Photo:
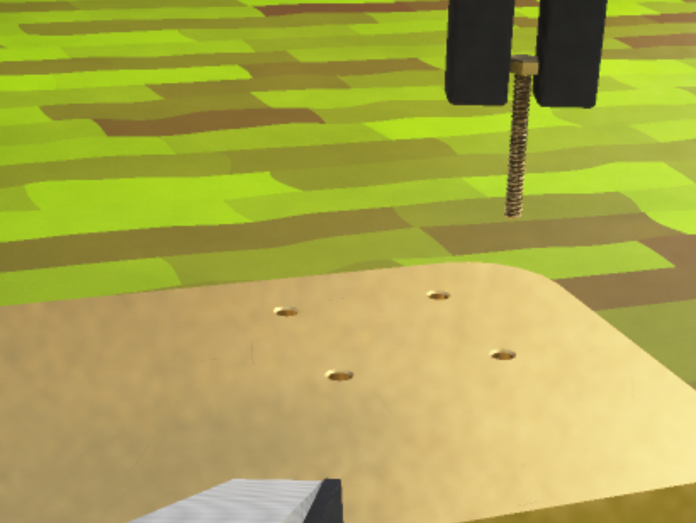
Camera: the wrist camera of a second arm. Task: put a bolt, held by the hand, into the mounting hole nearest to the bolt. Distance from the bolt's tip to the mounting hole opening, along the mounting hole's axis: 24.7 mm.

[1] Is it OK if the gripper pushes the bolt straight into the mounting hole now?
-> Yes. It's lined up and straight, so push it straight in.
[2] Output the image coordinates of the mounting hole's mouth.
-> [502, 354]
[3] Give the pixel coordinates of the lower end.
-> [512, 216]
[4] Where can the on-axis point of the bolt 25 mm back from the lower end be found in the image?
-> [524, 62]
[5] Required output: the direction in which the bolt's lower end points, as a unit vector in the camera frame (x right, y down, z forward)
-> [-0.06, 0.85, 0.52]
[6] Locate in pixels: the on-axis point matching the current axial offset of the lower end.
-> [512, 217]
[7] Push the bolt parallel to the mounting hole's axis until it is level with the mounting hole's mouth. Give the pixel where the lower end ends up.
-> [503, 353]
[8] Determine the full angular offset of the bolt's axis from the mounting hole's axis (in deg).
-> 0°
